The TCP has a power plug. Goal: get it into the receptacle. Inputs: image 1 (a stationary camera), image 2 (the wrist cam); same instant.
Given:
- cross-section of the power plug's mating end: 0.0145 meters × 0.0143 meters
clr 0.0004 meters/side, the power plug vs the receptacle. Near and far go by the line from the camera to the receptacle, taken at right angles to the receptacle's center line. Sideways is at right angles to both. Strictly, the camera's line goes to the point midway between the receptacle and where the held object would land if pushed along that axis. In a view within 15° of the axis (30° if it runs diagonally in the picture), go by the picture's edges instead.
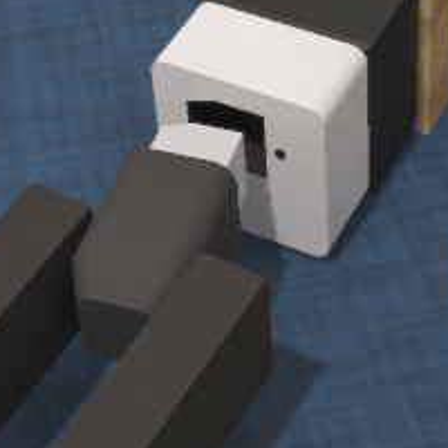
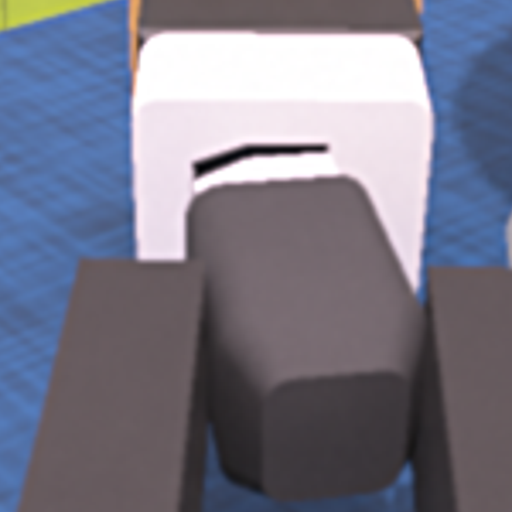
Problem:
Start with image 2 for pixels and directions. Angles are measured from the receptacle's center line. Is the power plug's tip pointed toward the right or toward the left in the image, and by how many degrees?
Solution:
Toward the left, 9.0°

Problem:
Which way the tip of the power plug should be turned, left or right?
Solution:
It should be turned to the right.

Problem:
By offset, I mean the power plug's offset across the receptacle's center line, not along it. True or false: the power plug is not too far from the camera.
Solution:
True

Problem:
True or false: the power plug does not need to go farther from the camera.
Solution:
False

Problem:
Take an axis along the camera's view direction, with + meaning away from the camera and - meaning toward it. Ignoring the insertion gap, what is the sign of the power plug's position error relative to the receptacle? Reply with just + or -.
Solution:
-
